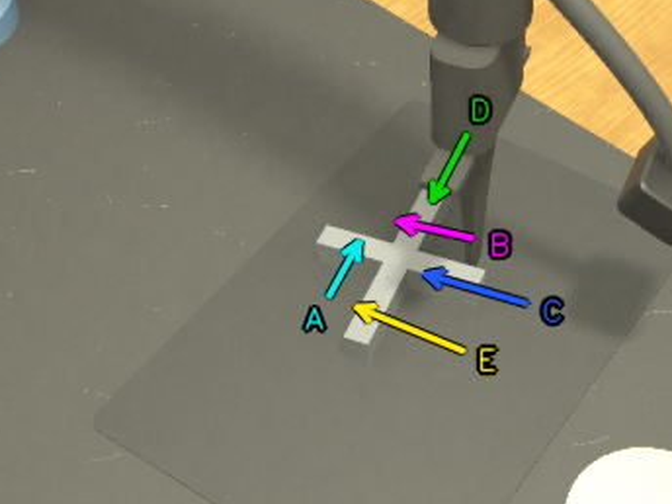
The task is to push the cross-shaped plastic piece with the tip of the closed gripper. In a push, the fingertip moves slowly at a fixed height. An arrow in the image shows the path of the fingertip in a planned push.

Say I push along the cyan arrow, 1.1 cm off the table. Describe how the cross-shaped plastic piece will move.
It slides, and turns clockwise by about 20° (seen from above).
